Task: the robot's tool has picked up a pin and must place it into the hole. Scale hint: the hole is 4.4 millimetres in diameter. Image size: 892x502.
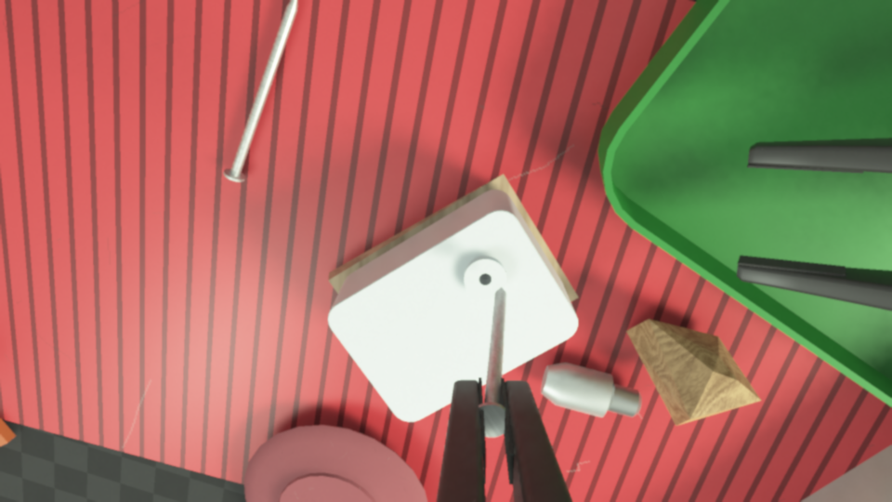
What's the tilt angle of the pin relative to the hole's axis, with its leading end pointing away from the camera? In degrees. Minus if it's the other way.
-1.1
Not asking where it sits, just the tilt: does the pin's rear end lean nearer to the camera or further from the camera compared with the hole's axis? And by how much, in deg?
Further, 1.1°
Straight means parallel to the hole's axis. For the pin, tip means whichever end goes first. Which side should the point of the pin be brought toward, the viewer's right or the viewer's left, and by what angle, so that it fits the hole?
The viewer's left, 5.3°
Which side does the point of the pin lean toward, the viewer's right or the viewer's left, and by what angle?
The viewer's right, 5.3°
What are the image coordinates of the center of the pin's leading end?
(501, 287)
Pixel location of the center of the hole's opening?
(485, 279)
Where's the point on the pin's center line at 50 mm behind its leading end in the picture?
(495, 361)
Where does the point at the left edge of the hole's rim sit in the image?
(479, 280)
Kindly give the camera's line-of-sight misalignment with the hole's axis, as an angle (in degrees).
20.4°
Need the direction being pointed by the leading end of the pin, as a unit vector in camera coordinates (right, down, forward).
[0.10, -0.34, 0.94]
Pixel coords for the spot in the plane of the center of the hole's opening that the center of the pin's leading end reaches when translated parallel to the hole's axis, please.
(499, 279)
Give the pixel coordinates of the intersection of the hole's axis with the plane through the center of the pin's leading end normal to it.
(486, 288)
